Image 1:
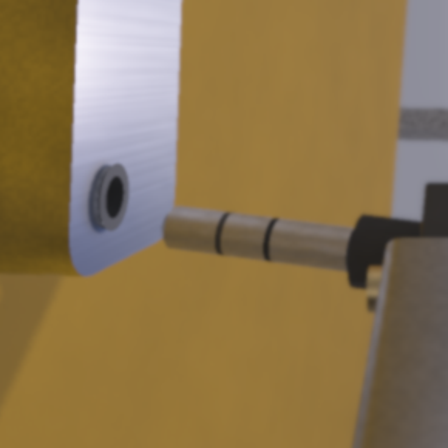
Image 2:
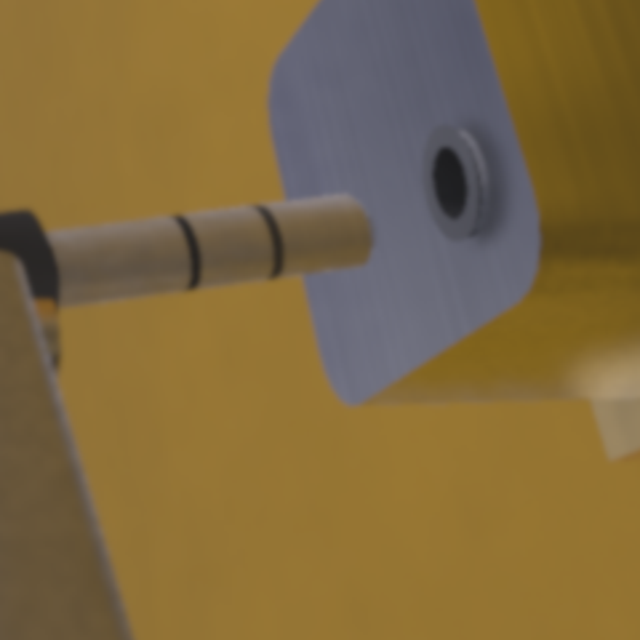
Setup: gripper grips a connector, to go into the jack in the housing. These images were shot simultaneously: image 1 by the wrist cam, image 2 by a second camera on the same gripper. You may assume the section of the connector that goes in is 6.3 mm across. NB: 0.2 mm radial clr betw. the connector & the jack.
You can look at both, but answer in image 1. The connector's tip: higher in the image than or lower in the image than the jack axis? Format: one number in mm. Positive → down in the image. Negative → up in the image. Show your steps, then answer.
Leading end at (168, 226), jack at (114, 197)
Gap along the axis ≈ 10.8 mm
Pushed straight in, it lands at (98, 224)
Its miss has a component of 28.1 px down in the image
Scale that way ≈ 6.61 px/mm
Offset = 28.1 / 6.61 = 4.3 mm
Answer: 4.3
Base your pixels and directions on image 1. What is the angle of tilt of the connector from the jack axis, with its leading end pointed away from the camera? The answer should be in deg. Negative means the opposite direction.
6
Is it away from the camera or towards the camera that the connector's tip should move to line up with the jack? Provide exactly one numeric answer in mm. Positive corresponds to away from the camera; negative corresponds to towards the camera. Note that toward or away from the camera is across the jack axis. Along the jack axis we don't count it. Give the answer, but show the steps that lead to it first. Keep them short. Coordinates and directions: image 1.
Image 1: leading end at (168, 226), jack at (114, 197)
Image 2: leading end at (361, 229), jack at (450, 182)
Let g be the gap along the axis, d the offset away from image 1's camera, and s the offset downward in image 1
s ≈ 4.3 mm
In image 1 it looks 8.0 mm out along the axis: 0.92 g + 0.4 d - 0.01 s = 8.0
In image 2 it looks 3.8 mm across the axis (down is positive): -0.99 d - 0.17 s = 3.8
Solving: g = 10.7 mm, d = -4.6 mm
Answer: 4.6
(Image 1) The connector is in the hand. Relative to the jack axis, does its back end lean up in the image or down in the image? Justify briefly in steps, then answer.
Leading end at (168, 226)
30 mm back along its center line: (358, 250)
If it were straight, that would be at (364, 231)
The difference has a component of 19.2 px down in the image
At about 6.93 px/mm, that's 19.2 / 6.93 = 2.8 mm
Its back end leans asin(2.8 / 30) = 5° that way, so its leading end points up in the image
Answer: Down
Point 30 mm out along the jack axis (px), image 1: (302, 201)
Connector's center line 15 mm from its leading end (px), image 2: (201, 250)
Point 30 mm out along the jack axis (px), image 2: (126, 190)
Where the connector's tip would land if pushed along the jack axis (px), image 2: (481, 226)
